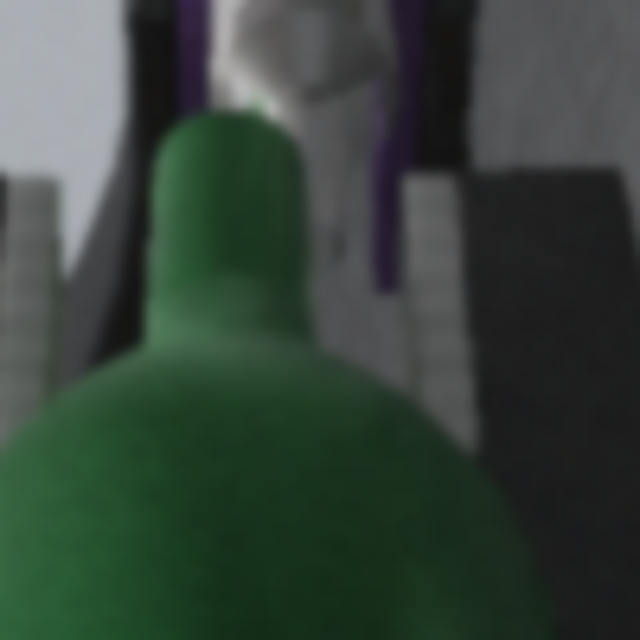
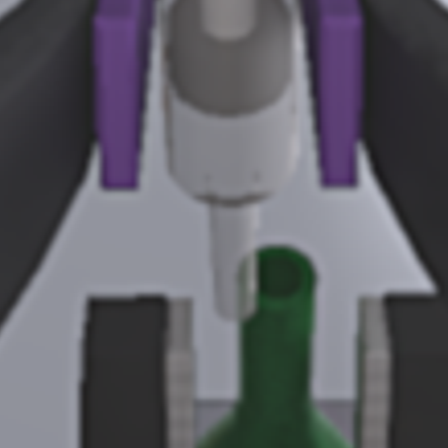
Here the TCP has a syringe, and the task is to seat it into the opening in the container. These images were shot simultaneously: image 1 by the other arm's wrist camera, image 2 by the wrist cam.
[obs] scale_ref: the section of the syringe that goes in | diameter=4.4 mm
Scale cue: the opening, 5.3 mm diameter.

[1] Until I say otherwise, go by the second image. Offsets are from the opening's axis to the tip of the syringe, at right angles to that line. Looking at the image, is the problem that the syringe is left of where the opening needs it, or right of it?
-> It's left of it.

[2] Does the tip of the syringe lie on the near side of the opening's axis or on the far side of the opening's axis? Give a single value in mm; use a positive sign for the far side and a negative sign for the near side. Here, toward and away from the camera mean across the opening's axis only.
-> -6

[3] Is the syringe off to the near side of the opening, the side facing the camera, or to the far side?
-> near

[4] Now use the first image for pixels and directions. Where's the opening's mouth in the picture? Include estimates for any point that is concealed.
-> (231, 177)

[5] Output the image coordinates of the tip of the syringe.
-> (311, 250)

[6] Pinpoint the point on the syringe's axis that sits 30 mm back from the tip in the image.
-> (303, 42)

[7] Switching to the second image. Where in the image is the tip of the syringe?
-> (234, 305)

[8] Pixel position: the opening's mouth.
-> (277, 276)

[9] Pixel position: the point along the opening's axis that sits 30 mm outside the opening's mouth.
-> (281, 62)

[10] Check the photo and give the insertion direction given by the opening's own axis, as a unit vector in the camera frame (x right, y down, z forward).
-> [0.00, 0.78, 0.62]

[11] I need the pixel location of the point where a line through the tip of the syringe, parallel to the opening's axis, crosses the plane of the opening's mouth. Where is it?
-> (234, 328)

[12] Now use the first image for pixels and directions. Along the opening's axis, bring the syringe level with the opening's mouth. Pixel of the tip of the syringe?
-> (313, 279)

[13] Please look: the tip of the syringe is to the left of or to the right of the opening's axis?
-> right
